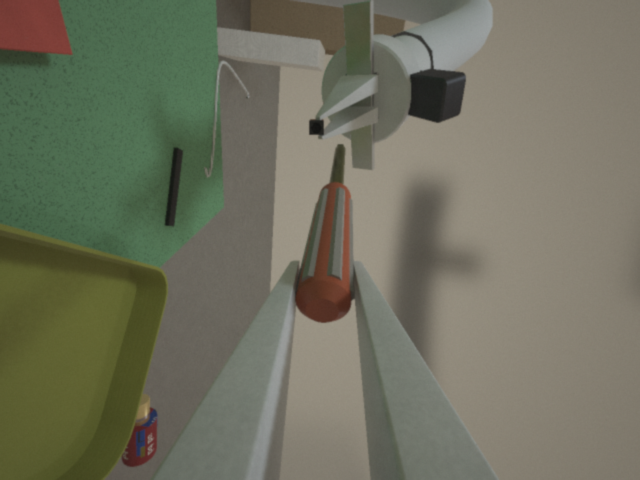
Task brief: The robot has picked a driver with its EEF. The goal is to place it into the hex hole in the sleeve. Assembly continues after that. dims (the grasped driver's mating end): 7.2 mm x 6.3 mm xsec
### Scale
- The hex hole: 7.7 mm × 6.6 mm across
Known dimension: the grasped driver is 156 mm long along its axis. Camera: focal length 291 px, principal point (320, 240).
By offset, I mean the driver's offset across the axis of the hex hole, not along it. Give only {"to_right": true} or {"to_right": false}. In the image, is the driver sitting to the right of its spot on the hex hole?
{"to_right": true}
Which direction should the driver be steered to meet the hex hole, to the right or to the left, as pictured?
It should be steered to the left.
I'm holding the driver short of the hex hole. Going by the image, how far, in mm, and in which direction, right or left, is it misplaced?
16.7 mm, right
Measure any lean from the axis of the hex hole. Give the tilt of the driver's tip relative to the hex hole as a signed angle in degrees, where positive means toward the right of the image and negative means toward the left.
+5°
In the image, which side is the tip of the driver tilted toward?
Right
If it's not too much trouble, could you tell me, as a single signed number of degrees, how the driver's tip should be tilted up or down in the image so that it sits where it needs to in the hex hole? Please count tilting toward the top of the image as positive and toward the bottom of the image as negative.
-7°
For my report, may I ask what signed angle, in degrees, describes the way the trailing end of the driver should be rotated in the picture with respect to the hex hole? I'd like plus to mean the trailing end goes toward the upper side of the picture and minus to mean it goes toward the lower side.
+7°
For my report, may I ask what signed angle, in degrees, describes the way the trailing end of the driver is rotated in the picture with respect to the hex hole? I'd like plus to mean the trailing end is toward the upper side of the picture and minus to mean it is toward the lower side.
-7°
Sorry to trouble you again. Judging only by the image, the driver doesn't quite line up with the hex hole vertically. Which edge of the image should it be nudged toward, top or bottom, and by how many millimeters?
Top, 13.4 mm
